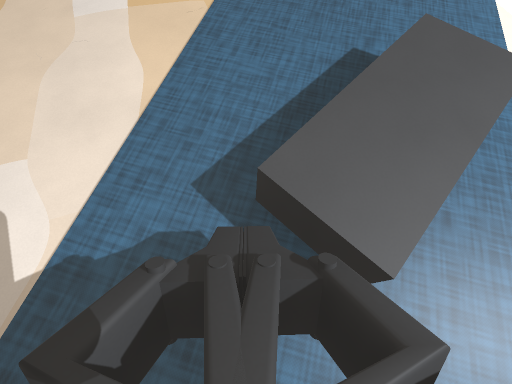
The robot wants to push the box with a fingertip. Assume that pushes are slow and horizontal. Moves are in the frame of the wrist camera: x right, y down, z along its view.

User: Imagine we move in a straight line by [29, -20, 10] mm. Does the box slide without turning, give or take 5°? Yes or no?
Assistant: Yes

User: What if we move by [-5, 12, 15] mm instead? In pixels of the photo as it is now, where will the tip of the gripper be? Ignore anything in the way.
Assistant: [234, 271]
